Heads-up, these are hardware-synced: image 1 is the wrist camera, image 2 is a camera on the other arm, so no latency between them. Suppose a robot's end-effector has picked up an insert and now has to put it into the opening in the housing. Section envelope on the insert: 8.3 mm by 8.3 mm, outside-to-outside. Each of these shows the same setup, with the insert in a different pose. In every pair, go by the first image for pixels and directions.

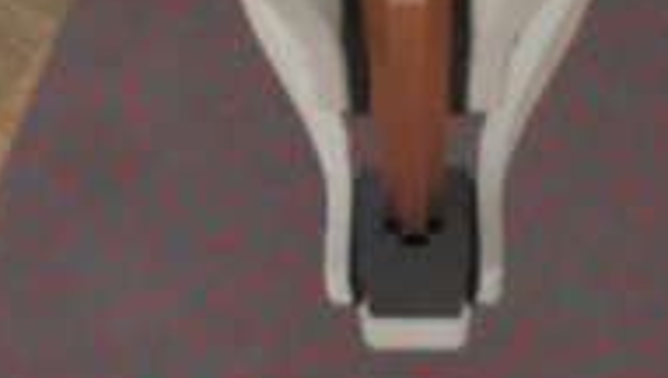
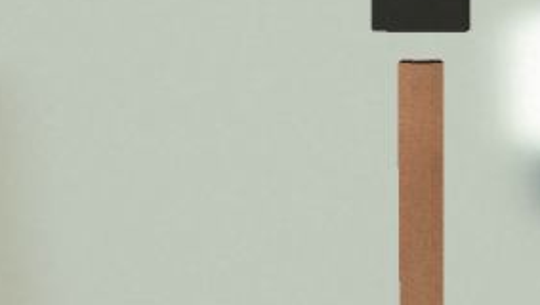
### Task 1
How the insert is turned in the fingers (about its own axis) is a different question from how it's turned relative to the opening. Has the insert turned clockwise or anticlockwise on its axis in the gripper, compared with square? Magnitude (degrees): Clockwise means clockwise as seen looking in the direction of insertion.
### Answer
0.0 degrees
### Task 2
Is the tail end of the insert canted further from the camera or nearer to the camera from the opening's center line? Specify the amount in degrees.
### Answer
0.0 degrees
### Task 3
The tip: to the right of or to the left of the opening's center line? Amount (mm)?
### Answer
0.0 mm
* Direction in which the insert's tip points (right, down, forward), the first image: [0.02, 0.37, 0.93]
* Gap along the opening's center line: 5.2 mm

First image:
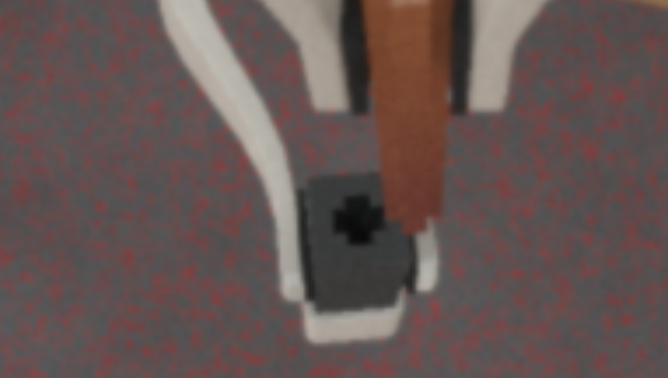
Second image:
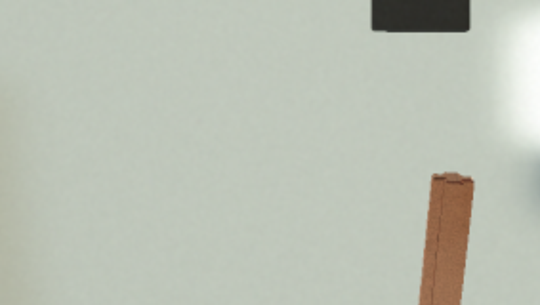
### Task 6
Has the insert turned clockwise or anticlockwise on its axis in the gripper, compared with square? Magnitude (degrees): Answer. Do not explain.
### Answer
Anticlockwise, 4.4 degrees
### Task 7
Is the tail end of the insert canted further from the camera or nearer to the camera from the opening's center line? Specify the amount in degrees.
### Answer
Nearer, 1.6 degrees
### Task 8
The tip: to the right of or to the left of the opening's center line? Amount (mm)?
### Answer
Right, 8.0 mm
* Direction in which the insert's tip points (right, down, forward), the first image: [0.02, 0.37, 0.93]
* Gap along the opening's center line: 28.7 mm

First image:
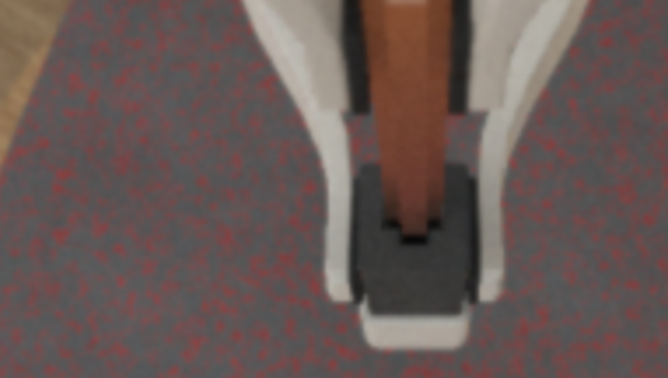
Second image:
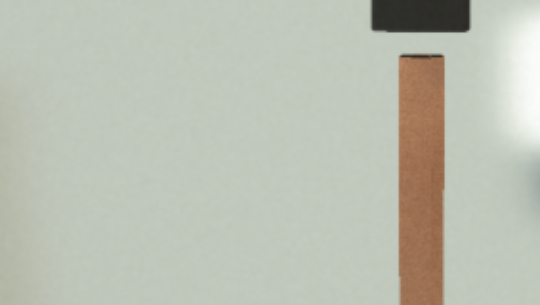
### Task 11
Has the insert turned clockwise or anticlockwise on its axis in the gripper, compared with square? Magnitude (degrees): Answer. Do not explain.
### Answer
0.0 degrees
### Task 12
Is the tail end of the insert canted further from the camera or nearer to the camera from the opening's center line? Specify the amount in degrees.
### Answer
Further, 0.1 degrees
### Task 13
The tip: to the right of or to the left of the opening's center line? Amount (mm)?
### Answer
Right, 0.1 mm
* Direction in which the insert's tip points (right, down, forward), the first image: [0.02, 0.37, 0.93]
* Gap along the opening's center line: 4.2 mm
